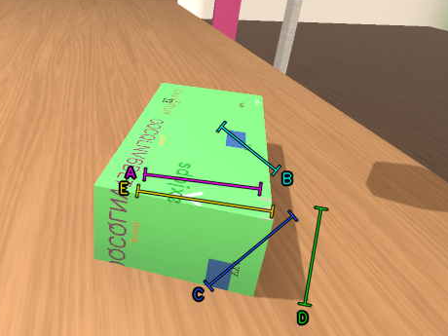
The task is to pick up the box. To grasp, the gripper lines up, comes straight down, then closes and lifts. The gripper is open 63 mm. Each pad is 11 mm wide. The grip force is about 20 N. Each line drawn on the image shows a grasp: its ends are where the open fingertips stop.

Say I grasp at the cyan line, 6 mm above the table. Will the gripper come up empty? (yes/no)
yes
